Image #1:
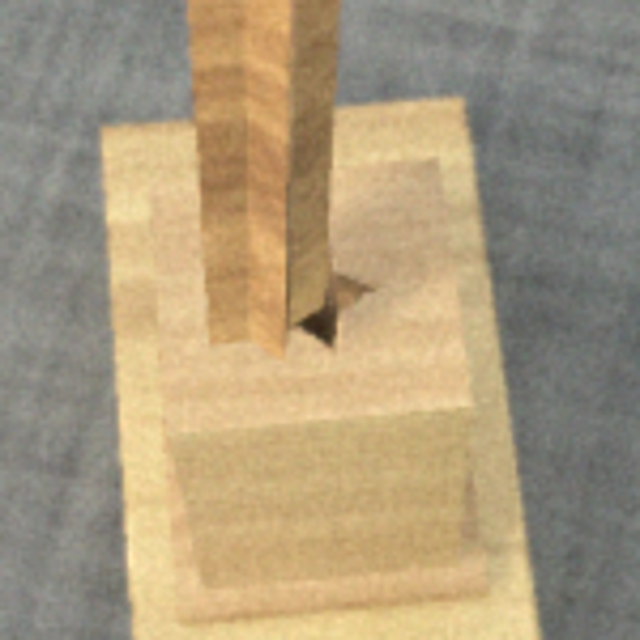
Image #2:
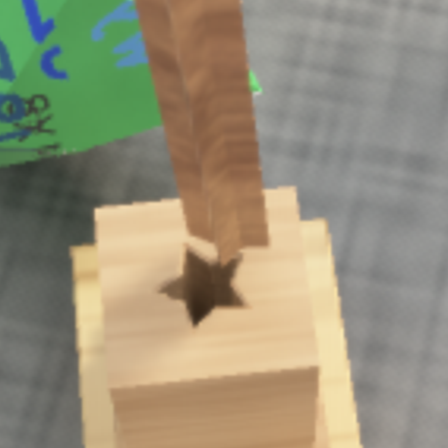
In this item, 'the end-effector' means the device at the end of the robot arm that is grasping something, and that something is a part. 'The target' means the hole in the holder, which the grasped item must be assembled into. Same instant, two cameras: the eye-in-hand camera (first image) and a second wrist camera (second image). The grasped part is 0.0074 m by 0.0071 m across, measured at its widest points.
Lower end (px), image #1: [259, 311]
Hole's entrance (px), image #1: [306, 291]
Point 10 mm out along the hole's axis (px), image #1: [300, 202]
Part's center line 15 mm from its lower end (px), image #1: [258, 174]
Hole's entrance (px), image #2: [204, 284]
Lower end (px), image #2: [232, 231]
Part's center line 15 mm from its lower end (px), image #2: [215, 133]
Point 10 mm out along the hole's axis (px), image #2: [197, 230]
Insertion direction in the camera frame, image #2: [0.03, 0.37, 0.93]
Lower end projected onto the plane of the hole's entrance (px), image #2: [233, 249]
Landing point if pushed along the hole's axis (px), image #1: [262, 340]

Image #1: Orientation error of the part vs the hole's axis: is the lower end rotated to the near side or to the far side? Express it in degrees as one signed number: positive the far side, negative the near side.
1

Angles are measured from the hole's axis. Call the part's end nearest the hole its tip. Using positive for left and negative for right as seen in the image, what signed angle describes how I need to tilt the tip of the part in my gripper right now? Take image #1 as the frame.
-3°

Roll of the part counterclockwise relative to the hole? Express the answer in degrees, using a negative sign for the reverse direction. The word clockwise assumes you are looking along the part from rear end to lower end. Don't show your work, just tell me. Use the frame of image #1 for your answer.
-1

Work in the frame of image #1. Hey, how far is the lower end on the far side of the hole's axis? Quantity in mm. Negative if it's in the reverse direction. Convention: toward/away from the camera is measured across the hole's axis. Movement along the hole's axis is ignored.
-3.2

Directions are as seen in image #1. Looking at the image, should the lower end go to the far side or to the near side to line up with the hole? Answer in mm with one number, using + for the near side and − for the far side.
-3.2
